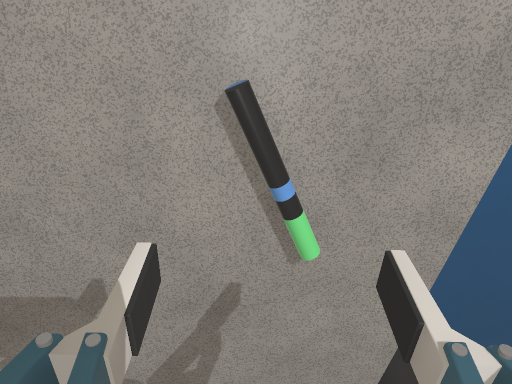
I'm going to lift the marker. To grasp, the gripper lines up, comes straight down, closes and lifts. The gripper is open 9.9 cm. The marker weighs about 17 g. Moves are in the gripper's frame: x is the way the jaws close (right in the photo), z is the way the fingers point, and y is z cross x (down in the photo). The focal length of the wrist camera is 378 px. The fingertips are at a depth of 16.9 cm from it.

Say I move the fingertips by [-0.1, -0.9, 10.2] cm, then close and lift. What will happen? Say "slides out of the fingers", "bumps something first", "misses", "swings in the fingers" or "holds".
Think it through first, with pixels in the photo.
Open fingertips: [191, 149] and [339, 154]
Their height above the table: 0.6 cm
Way in: clear.
The fingers overlap it by 1.0 cm from their tips.
Width at the pads: 2.6 cm
Once gripped, the pads press on it head-on.
Weight: about 17 g
Center of mass: [278, 180], 2.2 cm horizontally from the middle of where it's gripped
The pads can hold that.
Answer: holds
